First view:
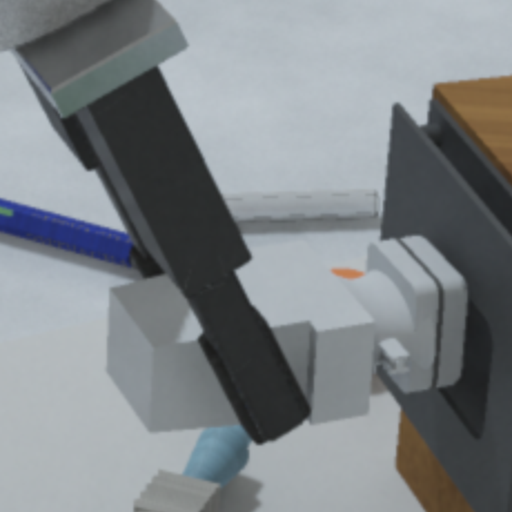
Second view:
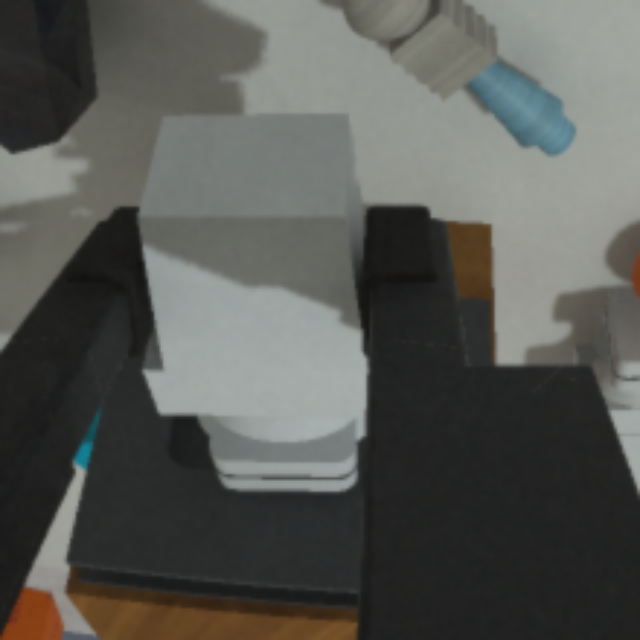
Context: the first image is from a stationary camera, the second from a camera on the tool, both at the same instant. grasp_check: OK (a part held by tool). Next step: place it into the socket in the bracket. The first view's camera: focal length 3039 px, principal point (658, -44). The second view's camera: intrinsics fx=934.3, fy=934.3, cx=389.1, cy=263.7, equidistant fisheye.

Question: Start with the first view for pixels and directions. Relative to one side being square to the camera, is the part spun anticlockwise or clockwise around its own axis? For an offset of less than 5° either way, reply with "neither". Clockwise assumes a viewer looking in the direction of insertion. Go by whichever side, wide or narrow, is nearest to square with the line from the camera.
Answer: Clockwise

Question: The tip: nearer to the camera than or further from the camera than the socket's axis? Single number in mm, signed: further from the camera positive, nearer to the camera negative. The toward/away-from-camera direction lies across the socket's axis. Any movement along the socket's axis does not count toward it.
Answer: 3.8

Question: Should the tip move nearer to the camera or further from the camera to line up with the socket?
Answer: Nearer

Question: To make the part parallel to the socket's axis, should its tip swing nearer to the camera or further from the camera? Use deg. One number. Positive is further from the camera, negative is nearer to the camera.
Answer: -2

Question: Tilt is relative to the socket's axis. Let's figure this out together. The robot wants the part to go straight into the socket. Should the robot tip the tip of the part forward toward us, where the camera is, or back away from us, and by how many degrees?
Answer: Forward toward us, 2 degrees.
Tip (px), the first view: (440, 308)
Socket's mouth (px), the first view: (461, 354)
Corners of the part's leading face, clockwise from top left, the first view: (420, 233), (468, 283), (459, 385), (412, 332)
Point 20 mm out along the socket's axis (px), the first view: (364, 369)
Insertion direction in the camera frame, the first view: [0.89, -0.08, 0.45]
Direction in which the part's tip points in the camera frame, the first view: [0.87, -0.09, 0.48]
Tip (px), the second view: (291, 433)
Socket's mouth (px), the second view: (248, 406)
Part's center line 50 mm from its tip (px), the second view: (258, 236)
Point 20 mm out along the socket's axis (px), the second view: (237, 340)
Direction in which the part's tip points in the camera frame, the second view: [0.00, 0.65, 0.76]
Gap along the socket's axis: 1.5 mm
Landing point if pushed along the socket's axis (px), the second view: (291, 438)
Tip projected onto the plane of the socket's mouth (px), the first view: (447, 307)
